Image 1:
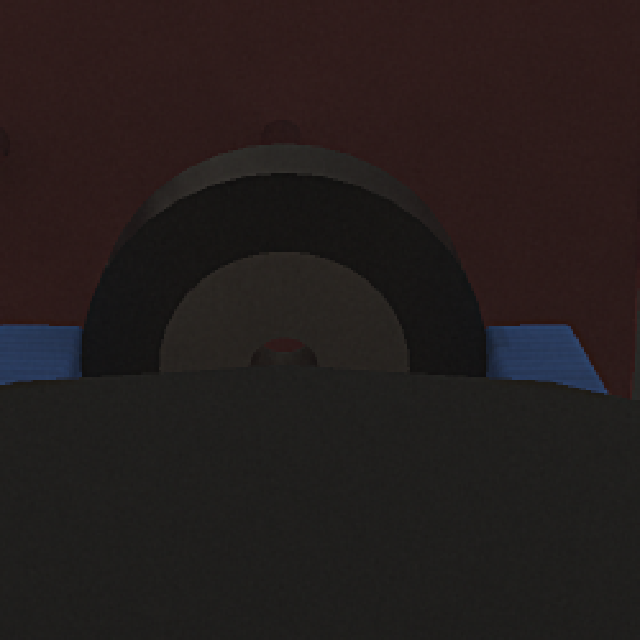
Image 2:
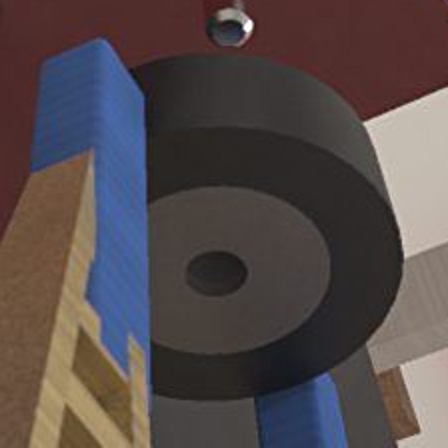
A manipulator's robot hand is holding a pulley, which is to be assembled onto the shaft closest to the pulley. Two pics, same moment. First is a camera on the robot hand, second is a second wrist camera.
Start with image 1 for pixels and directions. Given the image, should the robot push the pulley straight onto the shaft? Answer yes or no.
No. Shift the pulley 6 mm nearer to the camera. Then slide it straight on.
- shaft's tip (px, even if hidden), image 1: [281, 206]
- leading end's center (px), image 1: [284, 323]
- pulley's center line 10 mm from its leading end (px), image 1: [284, 356]
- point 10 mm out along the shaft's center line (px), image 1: [281, 228]
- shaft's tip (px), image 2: [229, 32]
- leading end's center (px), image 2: [207, 186]
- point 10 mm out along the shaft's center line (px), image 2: [235, 75]
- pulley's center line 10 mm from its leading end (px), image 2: [213, 249]
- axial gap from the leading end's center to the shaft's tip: 28 mm
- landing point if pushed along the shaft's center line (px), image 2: [194, 50]
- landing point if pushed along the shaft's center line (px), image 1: [284, 248]
